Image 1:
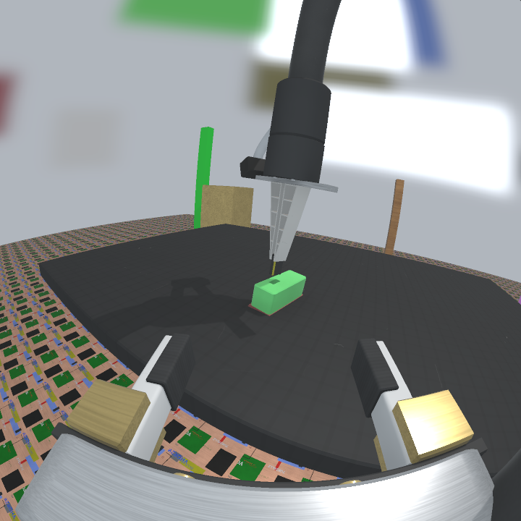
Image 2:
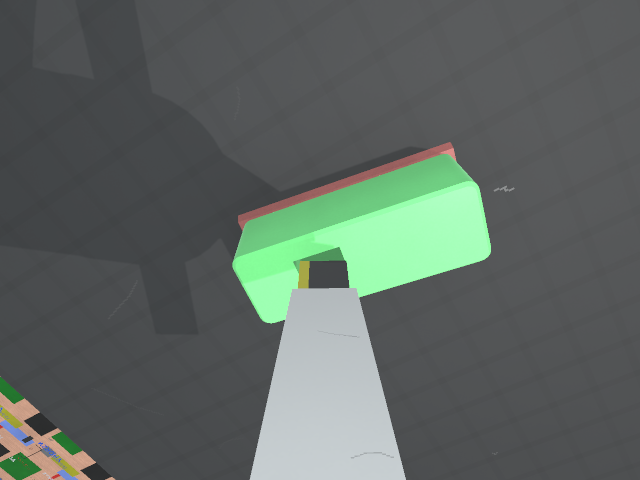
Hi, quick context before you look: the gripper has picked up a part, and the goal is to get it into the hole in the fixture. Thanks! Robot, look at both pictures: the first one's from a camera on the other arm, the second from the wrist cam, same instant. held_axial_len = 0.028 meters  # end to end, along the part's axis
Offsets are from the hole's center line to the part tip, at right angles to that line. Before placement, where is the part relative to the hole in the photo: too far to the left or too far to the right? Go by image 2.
It's too far to the right.
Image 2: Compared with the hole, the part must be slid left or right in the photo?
Left
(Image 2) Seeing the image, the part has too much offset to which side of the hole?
The right
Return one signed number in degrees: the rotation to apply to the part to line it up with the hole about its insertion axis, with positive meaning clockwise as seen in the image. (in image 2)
-19
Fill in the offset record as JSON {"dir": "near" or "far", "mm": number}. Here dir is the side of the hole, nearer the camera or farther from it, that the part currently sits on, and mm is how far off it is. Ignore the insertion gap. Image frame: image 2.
{"dir": "near", "mm": 4}
